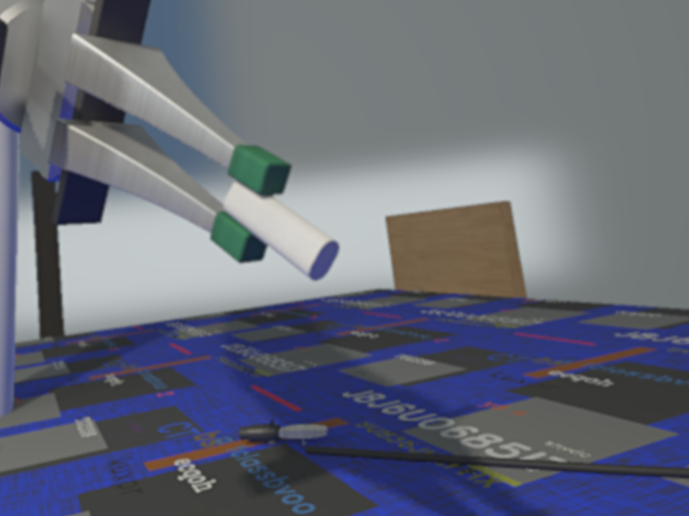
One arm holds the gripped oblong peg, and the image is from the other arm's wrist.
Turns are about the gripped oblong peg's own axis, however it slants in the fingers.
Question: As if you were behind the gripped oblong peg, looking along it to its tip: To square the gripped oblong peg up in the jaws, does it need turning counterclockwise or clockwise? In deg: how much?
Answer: Clockwise, 16°
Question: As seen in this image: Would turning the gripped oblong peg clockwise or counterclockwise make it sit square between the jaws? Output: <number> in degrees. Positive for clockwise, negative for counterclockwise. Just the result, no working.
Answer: -16
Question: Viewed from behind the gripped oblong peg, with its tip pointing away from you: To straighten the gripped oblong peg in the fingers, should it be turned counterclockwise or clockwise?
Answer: Clockwise
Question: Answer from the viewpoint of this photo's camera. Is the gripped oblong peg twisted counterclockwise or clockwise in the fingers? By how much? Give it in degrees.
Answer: Clockwise, 16°
